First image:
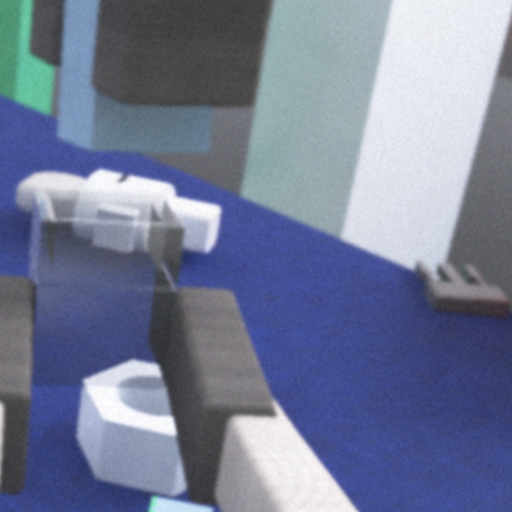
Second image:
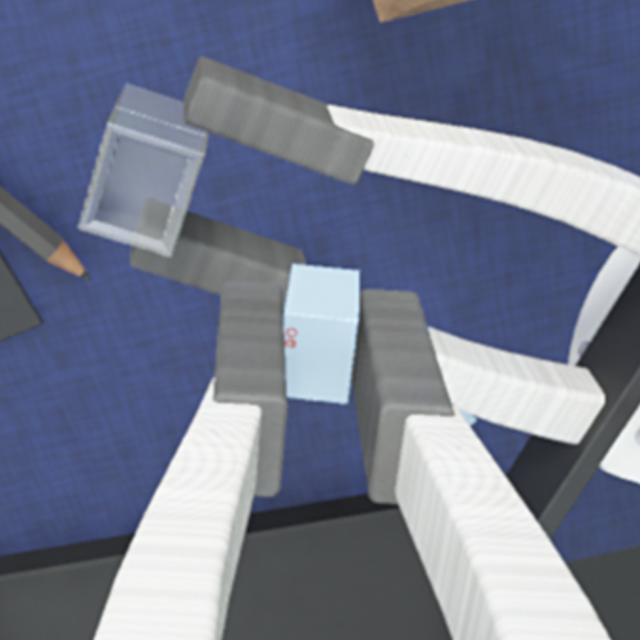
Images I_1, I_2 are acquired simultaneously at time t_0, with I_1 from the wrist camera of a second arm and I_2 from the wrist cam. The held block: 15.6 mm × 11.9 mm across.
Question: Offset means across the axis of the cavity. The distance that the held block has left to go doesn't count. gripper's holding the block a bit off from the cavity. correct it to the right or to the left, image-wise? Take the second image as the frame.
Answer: to the left

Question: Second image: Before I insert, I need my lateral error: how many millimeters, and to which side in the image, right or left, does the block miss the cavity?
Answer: 36 mm, right

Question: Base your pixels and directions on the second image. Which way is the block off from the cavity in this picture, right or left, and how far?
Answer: Right, 36 mm

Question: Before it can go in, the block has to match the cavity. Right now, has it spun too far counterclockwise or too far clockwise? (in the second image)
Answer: counterclockwise

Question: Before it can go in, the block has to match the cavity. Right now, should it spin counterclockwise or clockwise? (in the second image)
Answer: clockwise

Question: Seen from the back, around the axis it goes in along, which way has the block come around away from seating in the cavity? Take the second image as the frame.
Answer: Counterclockwise

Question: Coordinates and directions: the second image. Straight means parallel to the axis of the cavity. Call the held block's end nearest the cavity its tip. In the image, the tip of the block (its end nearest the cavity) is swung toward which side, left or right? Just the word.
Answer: right

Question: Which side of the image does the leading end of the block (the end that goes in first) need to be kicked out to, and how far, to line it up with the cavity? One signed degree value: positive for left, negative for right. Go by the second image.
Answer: 5.3°

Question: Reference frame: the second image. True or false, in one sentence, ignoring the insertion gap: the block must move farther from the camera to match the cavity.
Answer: False, it must not move farther from the camera.

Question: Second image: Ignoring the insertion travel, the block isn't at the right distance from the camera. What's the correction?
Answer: Bring it closer to the camera.
